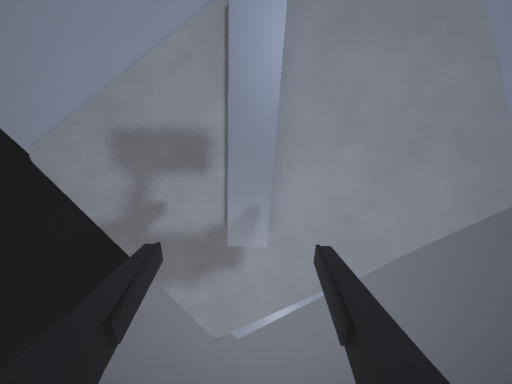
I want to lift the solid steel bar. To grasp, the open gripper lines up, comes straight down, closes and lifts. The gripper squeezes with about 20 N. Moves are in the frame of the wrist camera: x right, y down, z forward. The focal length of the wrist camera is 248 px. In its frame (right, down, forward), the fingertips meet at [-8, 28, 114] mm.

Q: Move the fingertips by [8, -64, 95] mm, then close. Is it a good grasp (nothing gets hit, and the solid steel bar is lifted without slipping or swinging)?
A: Yes
